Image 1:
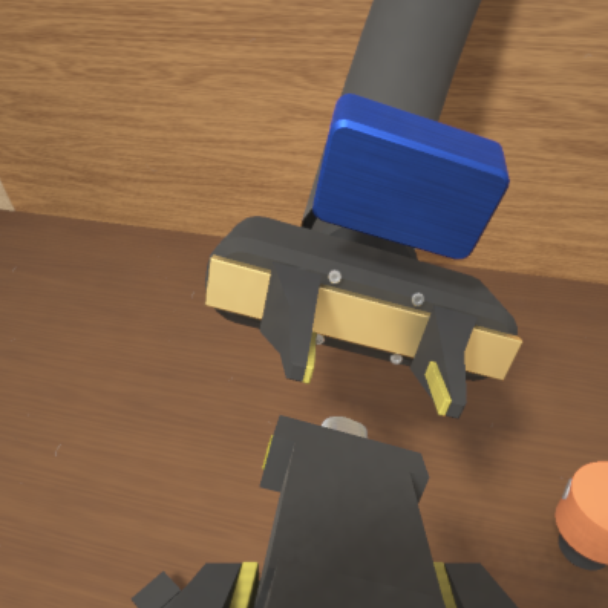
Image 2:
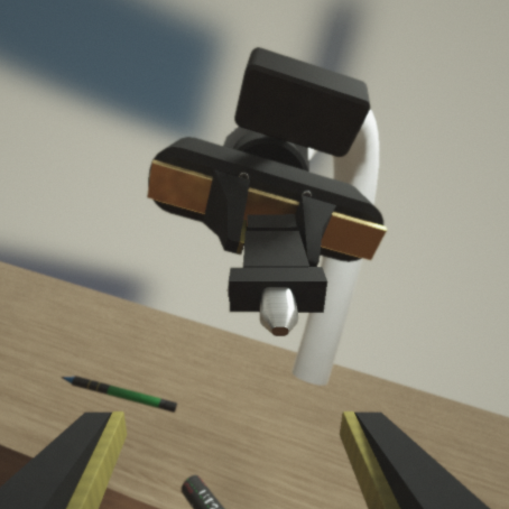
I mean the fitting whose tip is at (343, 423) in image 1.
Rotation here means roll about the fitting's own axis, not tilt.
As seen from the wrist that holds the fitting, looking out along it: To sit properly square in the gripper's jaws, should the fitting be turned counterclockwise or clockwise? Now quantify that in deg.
Counterclockwise, 17 deg

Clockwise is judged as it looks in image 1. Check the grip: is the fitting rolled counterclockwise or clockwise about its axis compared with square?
Clockwise

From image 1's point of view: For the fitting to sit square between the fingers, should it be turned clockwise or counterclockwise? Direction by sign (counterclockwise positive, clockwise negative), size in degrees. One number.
17

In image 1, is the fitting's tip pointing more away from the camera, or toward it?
Away
